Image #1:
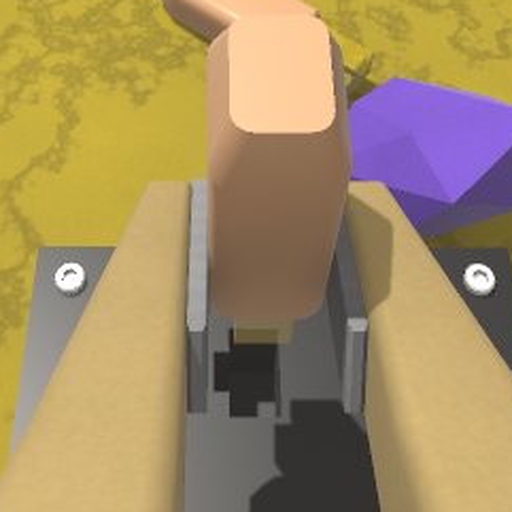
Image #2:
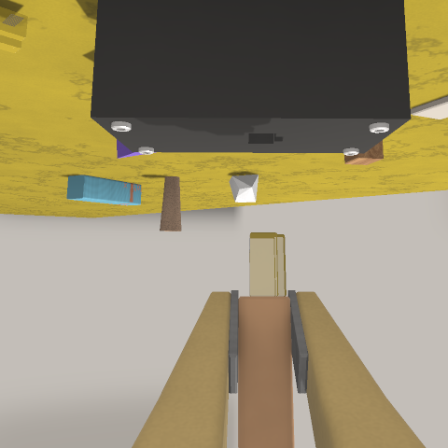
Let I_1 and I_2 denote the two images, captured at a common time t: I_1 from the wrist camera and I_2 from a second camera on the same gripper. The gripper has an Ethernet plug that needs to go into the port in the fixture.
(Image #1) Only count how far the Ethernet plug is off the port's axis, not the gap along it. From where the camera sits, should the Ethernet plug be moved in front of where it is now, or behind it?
behind
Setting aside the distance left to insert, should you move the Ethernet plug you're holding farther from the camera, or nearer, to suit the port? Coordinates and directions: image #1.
Farther
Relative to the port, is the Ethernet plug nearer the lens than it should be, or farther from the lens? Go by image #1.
Nearer
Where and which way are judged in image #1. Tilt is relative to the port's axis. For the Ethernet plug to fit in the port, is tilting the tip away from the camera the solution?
No
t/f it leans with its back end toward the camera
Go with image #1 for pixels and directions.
true
